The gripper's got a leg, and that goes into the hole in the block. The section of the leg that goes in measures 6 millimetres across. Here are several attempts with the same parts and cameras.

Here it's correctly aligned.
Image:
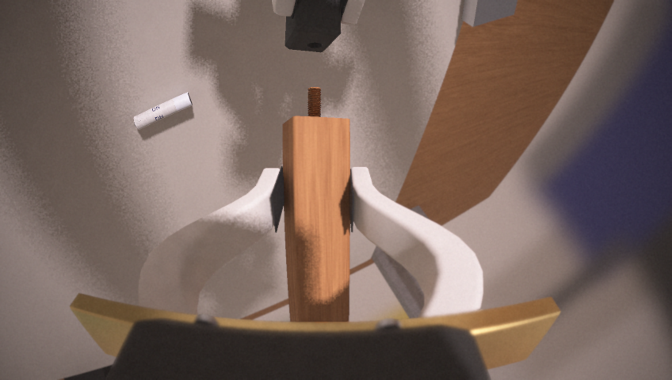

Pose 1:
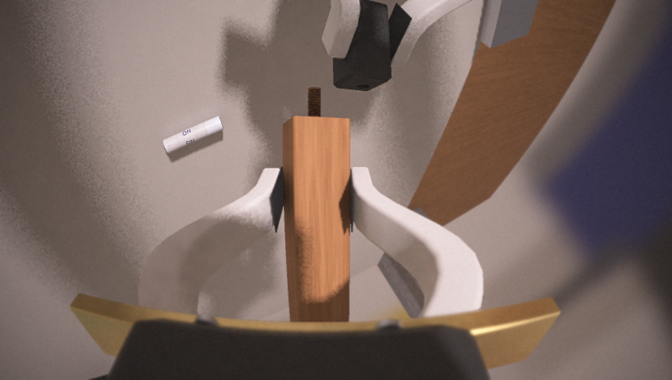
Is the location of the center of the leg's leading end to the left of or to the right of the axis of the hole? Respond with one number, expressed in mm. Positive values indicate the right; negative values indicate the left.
-22.1
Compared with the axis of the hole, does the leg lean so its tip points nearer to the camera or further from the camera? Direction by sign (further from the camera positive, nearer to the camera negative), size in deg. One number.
0
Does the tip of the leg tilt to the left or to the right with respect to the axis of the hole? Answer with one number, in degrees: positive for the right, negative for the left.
0
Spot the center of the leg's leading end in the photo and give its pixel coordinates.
[314, 88]
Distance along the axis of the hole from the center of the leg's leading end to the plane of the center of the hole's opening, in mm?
3.0 mm

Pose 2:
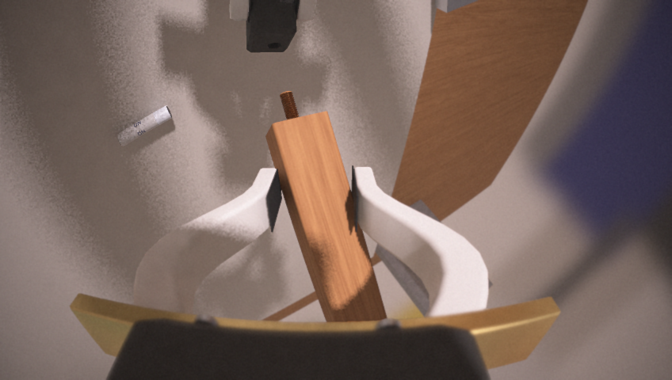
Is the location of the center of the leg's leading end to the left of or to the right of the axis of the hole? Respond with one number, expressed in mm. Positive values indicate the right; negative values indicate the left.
3.7
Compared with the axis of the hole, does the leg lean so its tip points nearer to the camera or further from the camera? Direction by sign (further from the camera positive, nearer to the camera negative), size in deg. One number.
3
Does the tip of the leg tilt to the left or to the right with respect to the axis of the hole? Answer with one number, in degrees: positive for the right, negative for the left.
-11
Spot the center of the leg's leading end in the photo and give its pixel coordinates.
[285, 93]
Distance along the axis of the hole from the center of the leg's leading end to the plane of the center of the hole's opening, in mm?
24.0 mm
